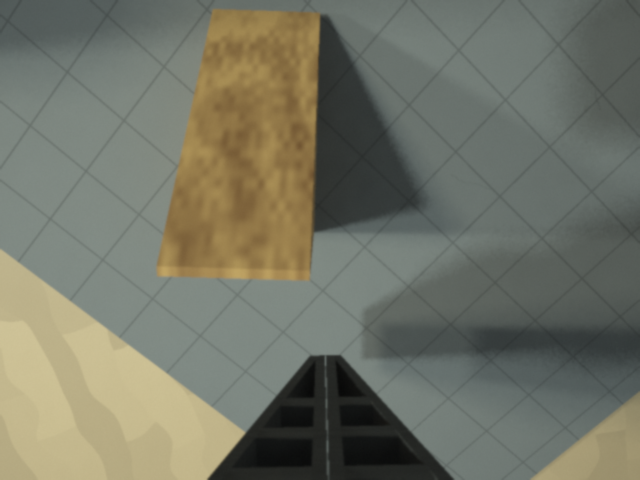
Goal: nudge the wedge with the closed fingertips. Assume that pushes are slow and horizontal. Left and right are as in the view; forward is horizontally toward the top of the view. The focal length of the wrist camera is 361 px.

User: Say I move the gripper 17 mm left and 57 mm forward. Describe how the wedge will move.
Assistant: It slides along with almost no turn.
